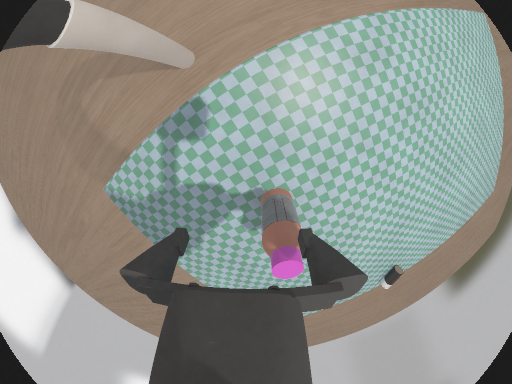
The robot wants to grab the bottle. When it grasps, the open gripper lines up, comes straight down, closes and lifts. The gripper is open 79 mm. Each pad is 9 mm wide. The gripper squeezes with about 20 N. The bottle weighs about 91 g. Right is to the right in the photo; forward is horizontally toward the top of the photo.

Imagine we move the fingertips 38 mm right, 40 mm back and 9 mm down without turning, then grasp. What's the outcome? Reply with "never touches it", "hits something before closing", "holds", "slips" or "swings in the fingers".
holds
